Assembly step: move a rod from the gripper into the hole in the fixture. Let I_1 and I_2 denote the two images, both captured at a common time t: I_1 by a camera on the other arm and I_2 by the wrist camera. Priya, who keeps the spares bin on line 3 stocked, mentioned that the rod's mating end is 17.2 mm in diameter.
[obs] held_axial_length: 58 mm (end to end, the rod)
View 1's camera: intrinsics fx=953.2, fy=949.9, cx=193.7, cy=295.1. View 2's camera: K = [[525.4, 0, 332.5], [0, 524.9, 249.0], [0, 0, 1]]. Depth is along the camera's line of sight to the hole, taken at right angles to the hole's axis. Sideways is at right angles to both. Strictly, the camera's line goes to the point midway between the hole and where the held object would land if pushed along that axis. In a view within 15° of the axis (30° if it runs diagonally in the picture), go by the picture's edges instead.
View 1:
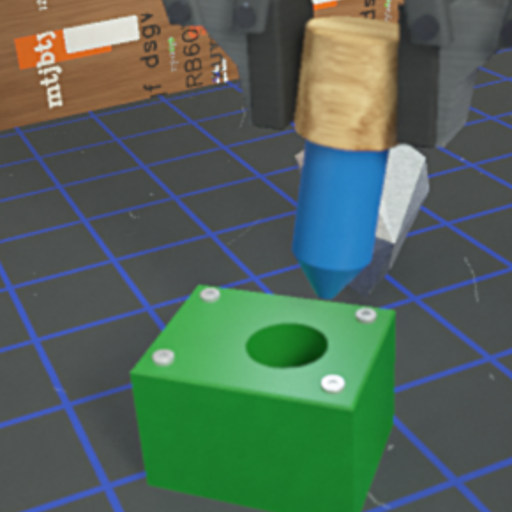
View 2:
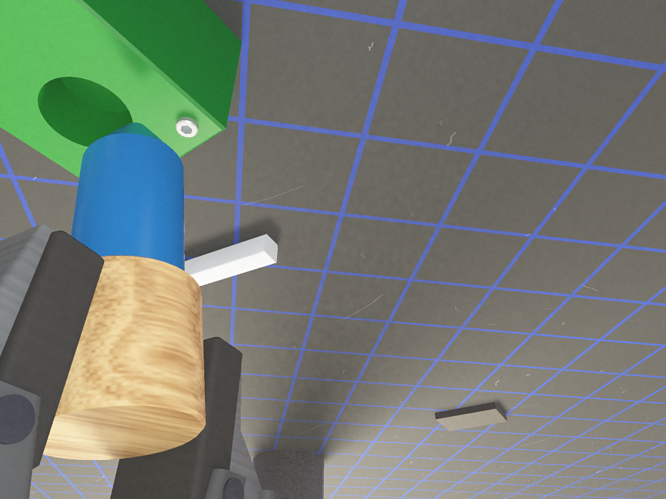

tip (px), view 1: (325, 295)
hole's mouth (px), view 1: (286, 345)
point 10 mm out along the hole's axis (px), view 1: (284, 305)
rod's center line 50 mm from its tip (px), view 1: (358, 69)
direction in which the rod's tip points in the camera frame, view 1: [-0.07, 0.89, 0.46]
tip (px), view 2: (136, 130)
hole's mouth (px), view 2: (86, 115)
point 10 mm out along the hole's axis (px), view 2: (71, 148)
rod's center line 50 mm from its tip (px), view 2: (121, 377)
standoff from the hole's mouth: 6.9 mm
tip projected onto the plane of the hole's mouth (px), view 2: (144, 107)
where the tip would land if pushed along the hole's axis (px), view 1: (326, 321)
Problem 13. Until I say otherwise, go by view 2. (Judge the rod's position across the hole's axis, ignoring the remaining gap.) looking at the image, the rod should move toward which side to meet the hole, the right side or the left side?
the left side
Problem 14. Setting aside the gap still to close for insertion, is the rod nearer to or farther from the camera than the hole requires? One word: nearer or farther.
nearer
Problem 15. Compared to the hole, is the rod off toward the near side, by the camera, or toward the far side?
Toward the near side, 8.3 mm.
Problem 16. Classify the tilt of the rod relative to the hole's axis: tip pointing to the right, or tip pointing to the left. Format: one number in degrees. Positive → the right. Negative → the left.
-9
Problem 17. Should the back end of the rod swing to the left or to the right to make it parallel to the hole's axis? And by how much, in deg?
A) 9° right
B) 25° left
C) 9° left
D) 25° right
C
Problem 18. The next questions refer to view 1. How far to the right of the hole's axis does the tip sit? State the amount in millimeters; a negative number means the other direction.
8.8
